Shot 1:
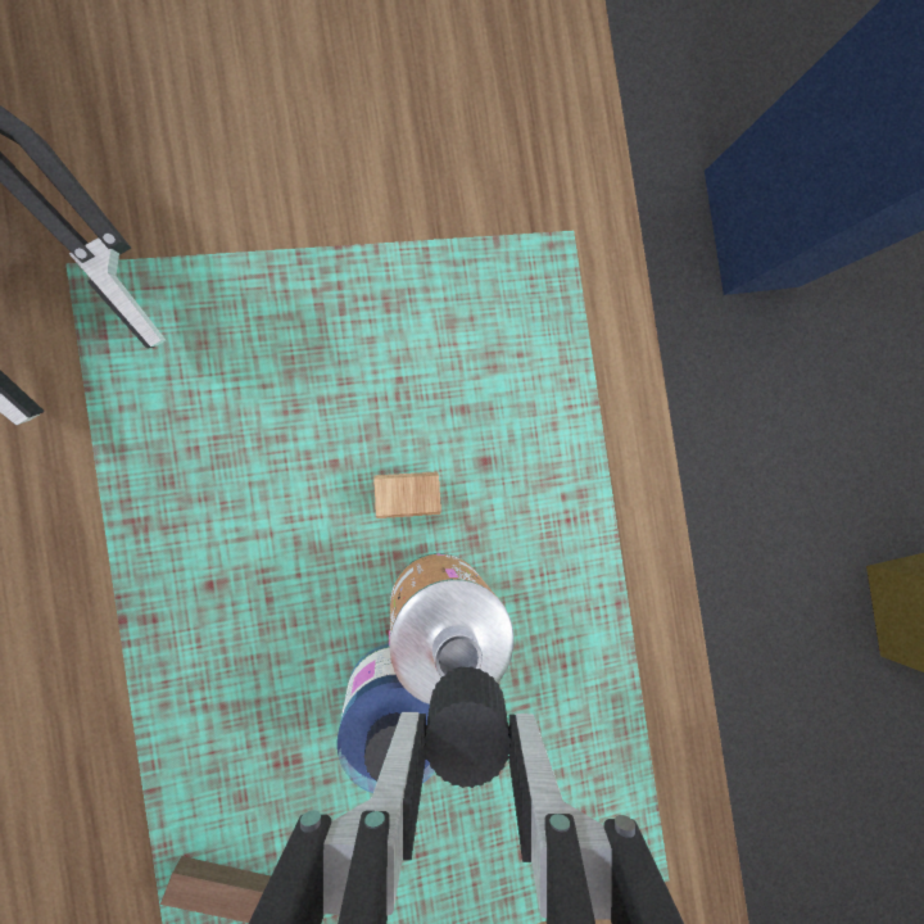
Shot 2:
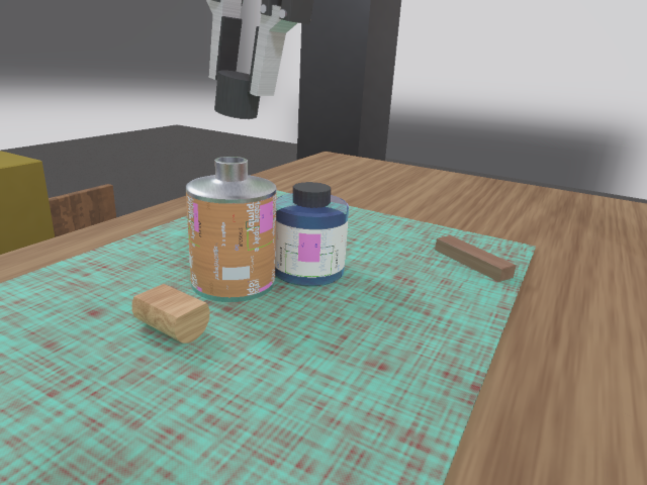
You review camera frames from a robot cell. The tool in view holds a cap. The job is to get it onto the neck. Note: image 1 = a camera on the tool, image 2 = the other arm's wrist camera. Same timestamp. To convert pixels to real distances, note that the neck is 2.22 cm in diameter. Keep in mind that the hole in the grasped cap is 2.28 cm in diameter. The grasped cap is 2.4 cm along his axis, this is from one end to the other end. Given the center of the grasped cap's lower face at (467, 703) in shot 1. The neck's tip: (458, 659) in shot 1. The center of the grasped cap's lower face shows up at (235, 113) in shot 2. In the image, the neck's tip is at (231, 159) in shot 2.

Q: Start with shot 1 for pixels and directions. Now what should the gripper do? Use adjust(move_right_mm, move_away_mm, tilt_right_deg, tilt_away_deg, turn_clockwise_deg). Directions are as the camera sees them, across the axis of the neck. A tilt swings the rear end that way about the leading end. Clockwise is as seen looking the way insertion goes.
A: adjust(2.4, -3.0, 10, 2, 0)
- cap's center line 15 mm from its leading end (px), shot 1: (467, 727)
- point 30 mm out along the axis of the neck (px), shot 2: (230, 115)
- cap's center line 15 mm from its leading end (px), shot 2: (238, 90)
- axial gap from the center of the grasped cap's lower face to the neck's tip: 31.4 mm
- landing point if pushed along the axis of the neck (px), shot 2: (236, 159)
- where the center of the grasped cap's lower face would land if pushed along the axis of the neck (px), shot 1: (455, 667)
